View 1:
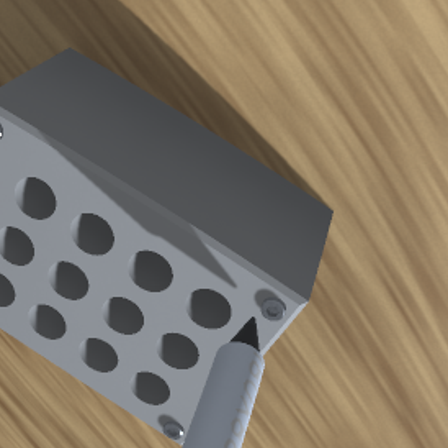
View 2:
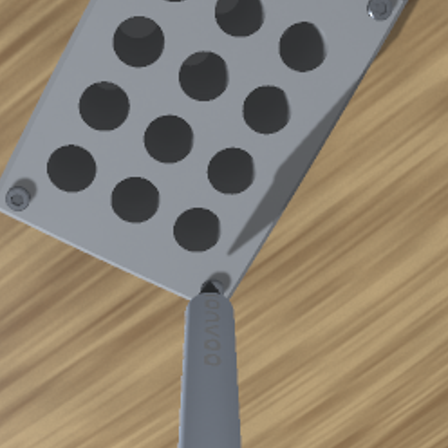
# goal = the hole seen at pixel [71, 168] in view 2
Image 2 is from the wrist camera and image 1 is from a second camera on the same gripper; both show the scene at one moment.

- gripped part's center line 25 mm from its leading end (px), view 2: x=209, y=342
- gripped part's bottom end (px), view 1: x=253, y=318
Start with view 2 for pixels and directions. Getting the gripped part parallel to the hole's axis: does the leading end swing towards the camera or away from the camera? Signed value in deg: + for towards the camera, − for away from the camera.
-1.7
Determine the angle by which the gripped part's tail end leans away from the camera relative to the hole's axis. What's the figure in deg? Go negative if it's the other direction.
1.7
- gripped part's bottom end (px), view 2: x=209, y=283
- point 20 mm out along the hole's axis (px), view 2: x=64, y=200
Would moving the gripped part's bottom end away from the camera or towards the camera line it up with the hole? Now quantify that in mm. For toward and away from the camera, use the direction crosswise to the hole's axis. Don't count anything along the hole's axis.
26.8 mm towards
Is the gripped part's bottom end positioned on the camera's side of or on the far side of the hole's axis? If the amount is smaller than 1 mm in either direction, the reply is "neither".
far side
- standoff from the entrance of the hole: 4.1 mm
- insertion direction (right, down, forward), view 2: [-0.09, -0.27, 0.96]
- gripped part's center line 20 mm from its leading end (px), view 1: x=233, y=382
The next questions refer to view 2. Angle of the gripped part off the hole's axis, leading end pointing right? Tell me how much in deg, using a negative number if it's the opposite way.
5.4
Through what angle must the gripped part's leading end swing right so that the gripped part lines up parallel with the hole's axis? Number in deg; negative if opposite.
-5.4
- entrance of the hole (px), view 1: x=149, y=388
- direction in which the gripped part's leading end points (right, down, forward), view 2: [0.00, -0.30, 0.95]
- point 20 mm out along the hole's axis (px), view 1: x=121, y=440
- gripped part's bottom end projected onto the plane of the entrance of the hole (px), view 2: x=208, y=275
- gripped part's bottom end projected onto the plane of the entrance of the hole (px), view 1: x=257, y=308
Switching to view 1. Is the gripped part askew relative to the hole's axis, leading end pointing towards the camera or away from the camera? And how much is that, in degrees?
4.5° towards
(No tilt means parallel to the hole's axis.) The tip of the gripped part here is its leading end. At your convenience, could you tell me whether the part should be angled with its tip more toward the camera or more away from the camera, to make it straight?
Away
